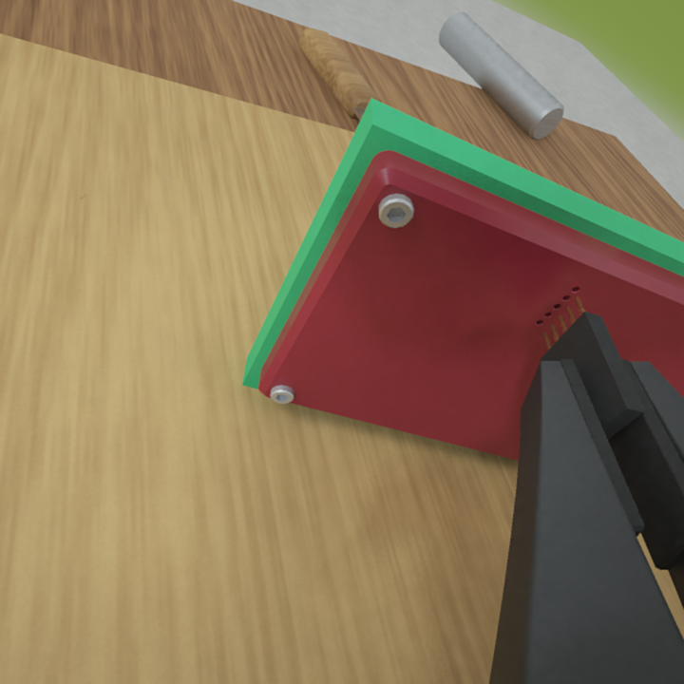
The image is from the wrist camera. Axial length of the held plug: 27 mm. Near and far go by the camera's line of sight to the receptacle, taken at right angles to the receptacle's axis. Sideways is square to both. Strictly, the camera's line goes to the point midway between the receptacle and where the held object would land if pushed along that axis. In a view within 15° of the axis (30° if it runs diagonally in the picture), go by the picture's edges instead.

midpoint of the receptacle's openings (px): (557, 306)
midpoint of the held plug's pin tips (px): (560, 317)
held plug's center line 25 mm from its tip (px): (601, 424)
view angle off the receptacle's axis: 49°
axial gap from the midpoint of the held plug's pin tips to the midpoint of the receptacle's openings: 2 mm
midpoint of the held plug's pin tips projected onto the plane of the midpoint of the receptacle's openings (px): (557, 309)

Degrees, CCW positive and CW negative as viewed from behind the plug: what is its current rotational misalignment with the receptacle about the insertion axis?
6°

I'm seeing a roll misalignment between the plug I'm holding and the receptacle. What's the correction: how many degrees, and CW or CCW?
6° CW

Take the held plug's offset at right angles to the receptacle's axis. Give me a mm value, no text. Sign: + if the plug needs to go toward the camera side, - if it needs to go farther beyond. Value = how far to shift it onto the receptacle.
1

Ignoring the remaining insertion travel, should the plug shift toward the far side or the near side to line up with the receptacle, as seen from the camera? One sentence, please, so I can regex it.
It should shift toward the near side.

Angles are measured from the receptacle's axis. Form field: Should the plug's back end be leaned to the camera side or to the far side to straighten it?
The back end should be leaned 3° to the far side.

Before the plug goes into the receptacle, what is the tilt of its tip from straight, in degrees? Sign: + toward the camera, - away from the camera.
-3°

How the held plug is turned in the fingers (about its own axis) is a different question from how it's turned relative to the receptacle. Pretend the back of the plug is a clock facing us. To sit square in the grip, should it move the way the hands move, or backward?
It should move backward, 18°.

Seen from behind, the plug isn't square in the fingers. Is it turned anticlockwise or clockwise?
clockwise
